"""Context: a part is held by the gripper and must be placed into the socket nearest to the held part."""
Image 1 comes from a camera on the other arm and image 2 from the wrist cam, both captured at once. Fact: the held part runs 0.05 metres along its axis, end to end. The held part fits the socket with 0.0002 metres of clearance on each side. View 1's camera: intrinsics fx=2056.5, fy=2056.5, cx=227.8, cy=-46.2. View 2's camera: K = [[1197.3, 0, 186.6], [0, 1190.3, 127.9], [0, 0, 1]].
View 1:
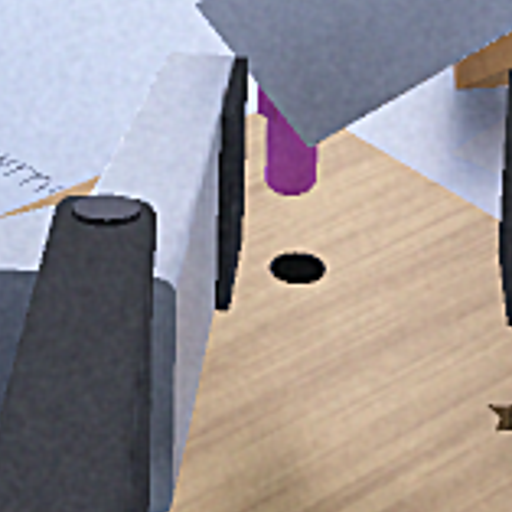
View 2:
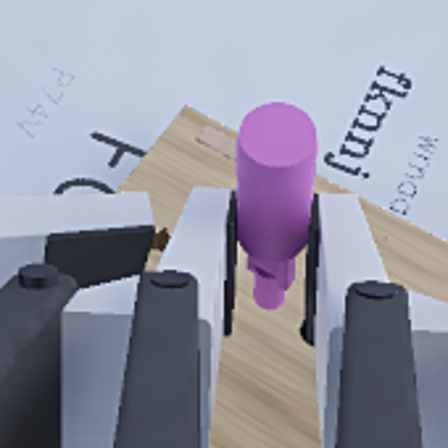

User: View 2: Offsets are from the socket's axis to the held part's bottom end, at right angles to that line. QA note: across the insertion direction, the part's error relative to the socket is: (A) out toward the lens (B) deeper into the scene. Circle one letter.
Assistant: A
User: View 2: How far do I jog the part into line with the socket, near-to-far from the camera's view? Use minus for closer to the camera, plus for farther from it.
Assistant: +2.0 mm
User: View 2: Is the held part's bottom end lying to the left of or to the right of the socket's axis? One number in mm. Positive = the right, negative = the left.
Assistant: -8.6
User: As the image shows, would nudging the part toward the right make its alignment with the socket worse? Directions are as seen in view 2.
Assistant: No
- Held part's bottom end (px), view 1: (290,183)
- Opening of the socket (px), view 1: (297,267)
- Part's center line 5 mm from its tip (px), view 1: (292,140)
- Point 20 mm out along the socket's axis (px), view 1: (305,105)
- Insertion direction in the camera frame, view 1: [-0.02, 0.90, 0.43]
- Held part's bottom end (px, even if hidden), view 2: (269,297)
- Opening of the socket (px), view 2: (316,330)
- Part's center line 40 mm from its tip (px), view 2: (275,172)
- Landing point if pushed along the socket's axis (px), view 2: (267,336)
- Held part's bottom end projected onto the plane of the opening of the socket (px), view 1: (284,315)
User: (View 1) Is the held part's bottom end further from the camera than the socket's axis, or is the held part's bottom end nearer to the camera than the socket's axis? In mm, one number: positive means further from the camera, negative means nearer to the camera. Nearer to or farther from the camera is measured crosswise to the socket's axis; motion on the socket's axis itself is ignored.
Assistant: -8.7
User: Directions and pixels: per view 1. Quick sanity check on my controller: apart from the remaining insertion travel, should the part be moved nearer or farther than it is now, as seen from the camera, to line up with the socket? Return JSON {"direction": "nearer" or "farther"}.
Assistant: {"direction": "farther"}
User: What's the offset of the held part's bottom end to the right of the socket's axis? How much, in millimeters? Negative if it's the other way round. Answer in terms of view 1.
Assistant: -1.2
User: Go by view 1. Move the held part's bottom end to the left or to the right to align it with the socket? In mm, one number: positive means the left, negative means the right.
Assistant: -1.2
